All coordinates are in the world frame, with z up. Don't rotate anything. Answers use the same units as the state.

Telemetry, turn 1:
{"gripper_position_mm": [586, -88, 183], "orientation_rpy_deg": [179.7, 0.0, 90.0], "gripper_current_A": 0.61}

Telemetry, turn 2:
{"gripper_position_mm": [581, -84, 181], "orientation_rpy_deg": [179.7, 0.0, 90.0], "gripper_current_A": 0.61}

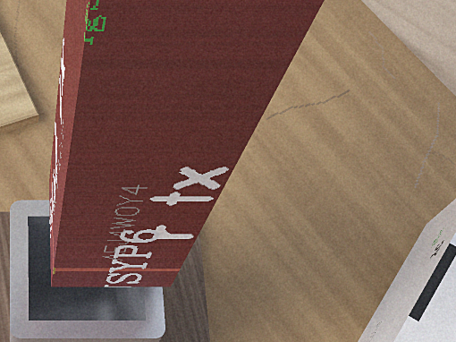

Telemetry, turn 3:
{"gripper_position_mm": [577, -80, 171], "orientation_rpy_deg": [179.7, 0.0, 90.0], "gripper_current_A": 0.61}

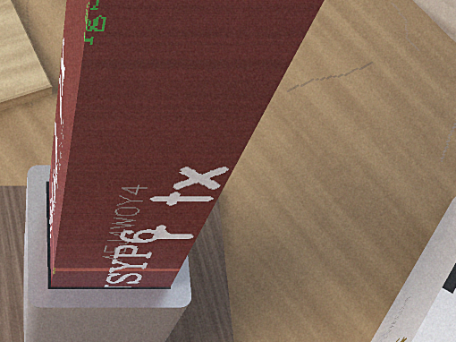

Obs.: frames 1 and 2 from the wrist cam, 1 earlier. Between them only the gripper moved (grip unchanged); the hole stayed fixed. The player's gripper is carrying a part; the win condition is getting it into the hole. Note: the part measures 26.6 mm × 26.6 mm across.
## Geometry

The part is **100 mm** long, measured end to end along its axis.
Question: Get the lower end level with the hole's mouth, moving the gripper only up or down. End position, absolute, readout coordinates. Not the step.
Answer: [577, -80, 171]

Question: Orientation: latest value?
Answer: [179.7, 0.0, 90.0]

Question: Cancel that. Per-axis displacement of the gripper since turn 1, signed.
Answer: [-9, 8, -12]
